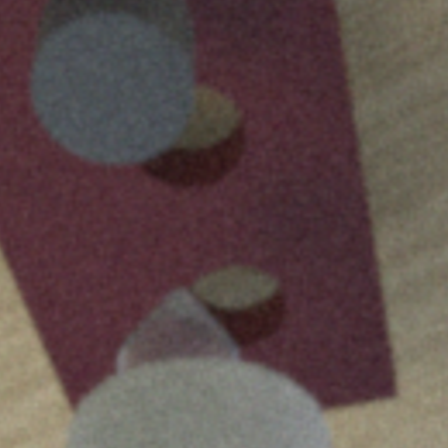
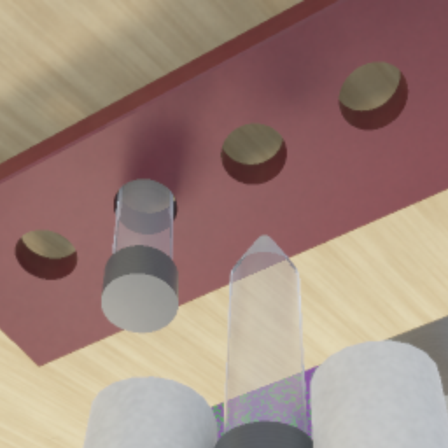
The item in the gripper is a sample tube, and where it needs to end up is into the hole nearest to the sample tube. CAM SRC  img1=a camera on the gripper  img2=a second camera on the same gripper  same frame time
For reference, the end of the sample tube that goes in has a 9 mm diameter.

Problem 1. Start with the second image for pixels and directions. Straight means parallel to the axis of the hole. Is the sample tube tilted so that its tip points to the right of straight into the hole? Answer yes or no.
yes
